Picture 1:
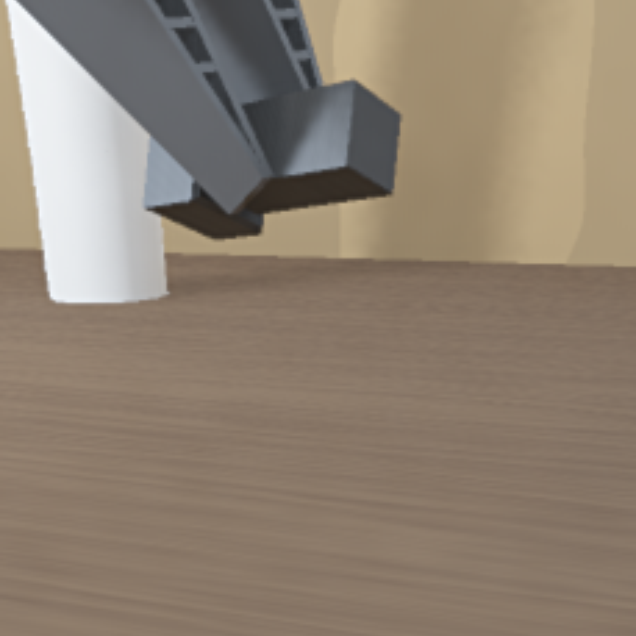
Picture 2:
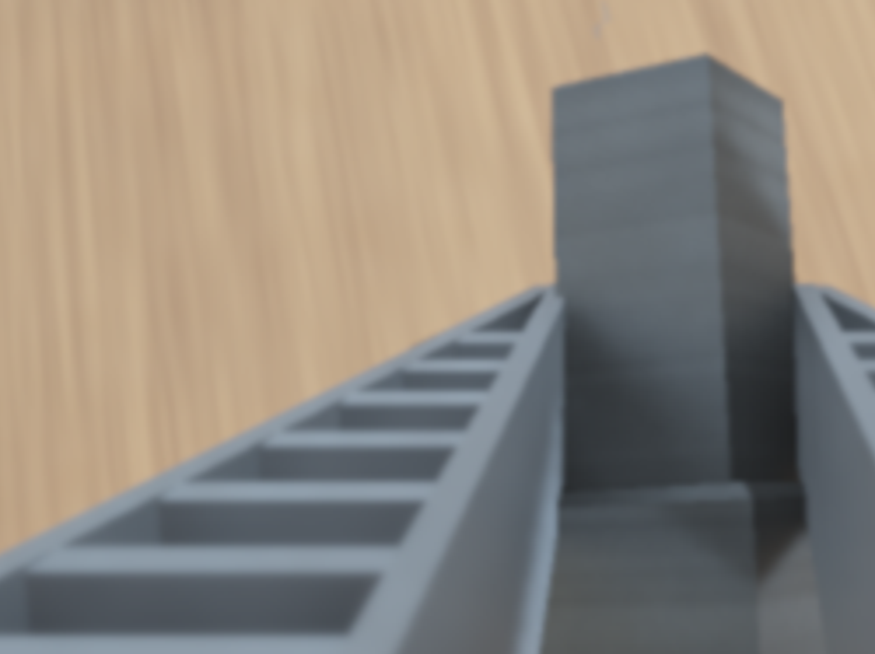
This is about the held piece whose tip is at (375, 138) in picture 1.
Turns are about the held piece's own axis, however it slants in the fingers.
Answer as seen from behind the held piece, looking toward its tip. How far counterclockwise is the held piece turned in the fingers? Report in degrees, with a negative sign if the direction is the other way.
28
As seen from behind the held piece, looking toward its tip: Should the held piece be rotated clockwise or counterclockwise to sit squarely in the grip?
clockwise
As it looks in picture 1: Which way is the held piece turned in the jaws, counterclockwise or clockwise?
clockwise
